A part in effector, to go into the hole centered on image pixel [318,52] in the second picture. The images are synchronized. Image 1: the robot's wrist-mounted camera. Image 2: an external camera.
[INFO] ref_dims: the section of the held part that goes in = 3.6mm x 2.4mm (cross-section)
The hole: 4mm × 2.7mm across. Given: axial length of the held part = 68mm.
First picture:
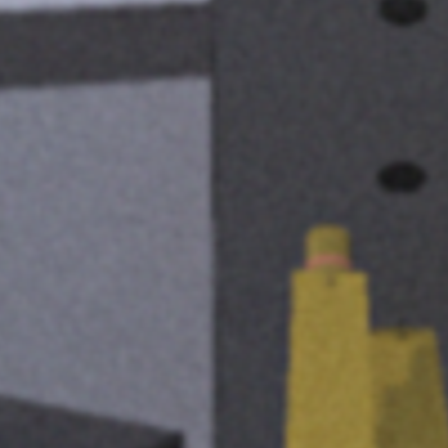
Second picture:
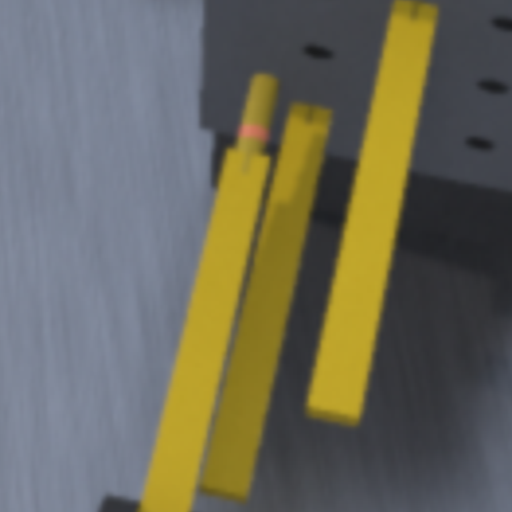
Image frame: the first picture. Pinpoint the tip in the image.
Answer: (328, 238)
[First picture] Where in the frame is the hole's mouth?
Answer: (402, 178)
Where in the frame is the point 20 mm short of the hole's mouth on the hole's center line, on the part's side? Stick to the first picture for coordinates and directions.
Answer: (410, 236)
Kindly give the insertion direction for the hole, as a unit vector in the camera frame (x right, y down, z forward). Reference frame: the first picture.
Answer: [0.00, -0.18, 0.98]
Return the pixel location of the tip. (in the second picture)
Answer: (266, 79)
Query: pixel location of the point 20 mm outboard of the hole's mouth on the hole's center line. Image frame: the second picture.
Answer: (287, 182)
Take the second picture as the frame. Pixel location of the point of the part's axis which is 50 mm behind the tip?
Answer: (181, 438)
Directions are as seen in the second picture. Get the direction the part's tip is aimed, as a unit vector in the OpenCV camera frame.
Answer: [0.21, -0.83, 0.52]
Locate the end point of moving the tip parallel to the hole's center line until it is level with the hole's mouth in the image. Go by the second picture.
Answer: (271, 62)
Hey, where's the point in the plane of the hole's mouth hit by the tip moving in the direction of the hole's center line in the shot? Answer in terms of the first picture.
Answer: (328, 230)
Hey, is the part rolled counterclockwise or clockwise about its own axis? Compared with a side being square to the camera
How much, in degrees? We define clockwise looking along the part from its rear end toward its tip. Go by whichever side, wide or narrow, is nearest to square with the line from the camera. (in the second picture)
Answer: Hard to tell from this view: somewhere between 7 degrees clockwise and 51 degrees counterclockwise. A closer look or another angle would help.
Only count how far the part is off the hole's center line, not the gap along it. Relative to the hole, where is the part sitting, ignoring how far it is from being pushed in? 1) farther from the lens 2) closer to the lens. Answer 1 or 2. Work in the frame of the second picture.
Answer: 1
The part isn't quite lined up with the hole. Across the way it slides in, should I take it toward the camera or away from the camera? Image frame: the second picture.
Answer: toward
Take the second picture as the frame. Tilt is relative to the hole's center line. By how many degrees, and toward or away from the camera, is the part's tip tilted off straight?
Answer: 4 degrees, toward the camera.
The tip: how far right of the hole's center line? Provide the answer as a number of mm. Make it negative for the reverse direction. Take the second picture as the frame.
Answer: -6
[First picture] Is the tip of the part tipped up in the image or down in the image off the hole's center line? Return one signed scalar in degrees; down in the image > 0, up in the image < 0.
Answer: -5
